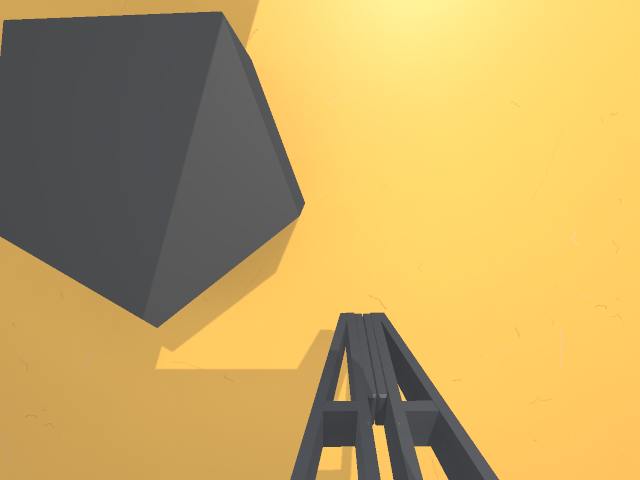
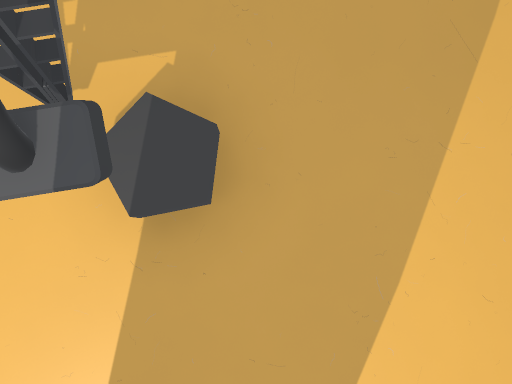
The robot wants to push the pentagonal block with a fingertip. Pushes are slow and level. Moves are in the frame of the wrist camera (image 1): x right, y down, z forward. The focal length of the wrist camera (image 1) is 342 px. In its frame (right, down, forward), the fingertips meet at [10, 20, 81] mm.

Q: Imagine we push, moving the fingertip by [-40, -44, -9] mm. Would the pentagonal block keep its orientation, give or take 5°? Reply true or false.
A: false

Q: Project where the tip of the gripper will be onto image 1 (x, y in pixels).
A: [176, 127]
